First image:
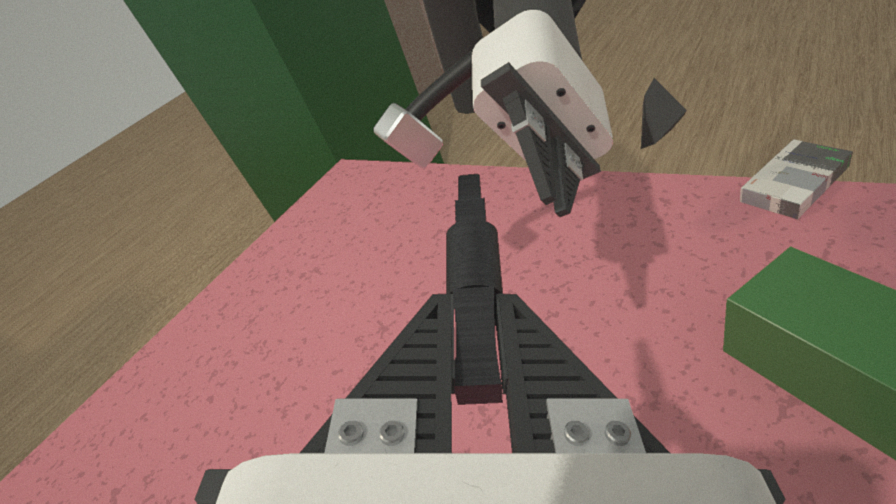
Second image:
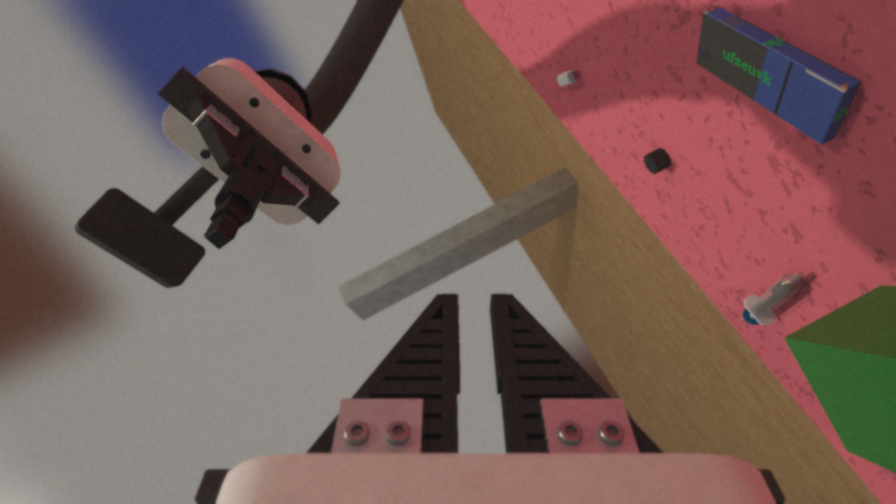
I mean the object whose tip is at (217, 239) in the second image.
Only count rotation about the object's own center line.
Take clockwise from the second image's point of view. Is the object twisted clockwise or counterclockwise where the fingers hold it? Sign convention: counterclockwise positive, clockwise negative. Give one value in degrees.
-7
